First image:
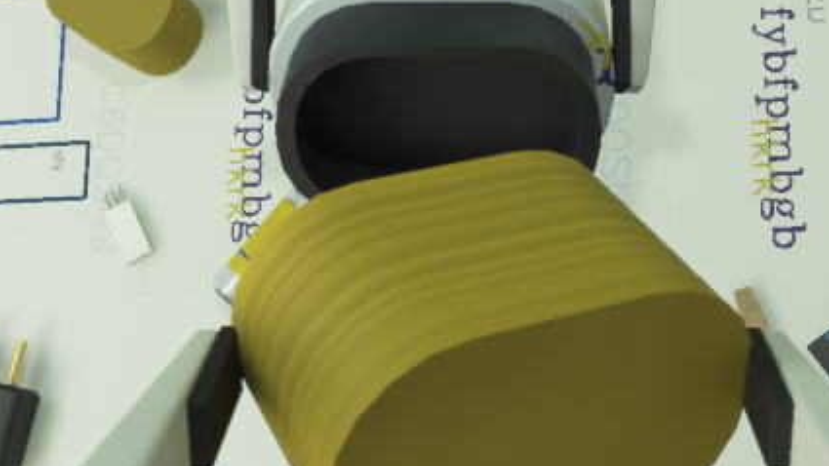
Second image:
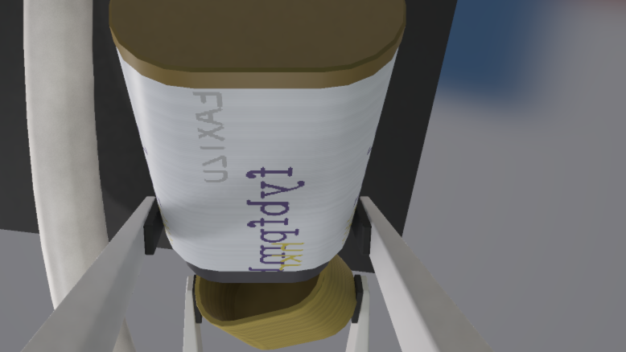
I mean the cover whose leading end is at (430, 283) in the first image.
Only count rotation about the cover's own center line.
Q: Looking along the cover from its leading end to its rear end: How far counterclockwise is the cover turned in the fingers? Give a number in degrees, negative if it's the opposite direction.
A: +4
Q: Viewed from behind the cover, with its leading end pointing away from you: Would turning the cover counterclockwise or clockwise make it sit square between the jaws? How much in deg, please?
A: 4 degrees counterclockwise
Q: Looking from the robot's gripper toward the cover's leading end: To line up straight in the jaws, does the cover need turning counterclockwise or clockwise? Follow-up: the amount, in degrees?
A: 4 degrees counterclockwise
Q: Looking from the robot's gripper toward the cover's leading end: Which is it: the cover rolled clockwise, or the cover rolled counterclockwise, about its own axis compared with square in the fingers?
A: clockwise
